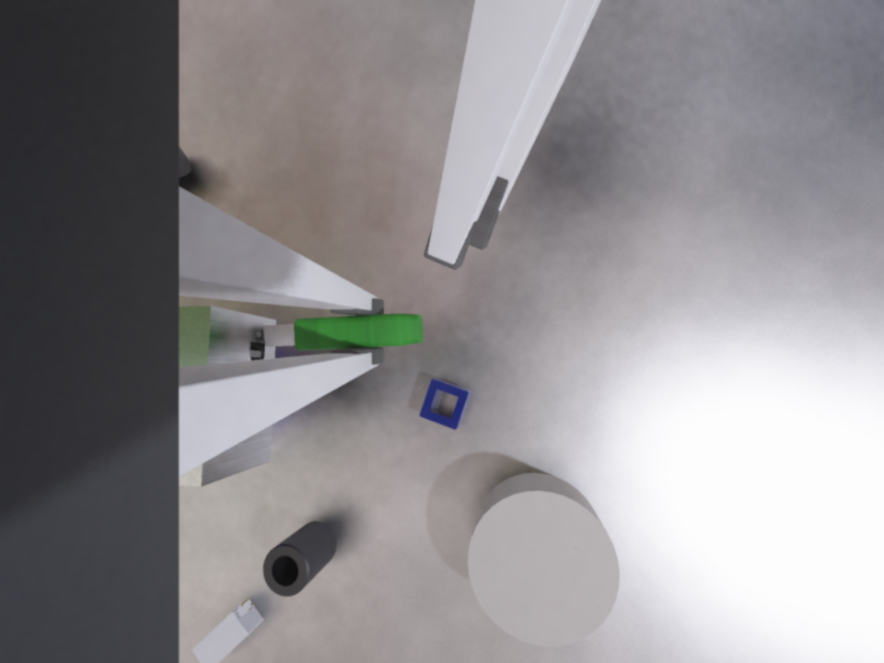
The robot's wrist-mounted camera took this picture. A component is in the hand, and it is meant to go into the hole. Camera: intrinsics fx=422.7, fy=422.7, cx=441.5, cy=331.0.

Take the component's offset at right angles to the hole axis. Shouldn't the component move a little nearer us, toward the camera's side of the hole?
Yes
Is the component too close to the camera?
No.
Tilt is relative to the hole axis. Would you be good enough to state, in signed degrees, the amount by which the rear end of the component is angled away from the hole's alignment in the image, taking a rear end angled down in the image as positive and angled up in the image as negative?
-2.0°
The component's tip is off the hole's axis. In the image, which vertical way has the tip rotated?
Down
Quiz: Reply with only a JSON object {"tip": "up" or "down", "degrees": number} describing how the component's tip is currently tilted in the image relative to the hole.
{"tip": "down", "degrees": 2.0}
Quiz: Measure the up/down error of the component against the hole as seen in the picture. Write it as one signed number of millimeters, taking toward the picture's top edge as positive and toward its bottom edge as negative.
+6.1 mm
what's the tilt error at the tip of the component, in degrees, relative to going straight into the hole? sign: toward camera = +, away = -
+3.6°
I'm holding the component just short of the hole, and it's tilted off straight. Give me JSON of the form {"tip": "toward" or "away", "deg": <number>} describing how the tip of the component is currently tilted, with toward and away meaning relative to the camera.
{"tip": "toward", "deg": 3.6}
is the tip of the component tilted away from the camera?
no
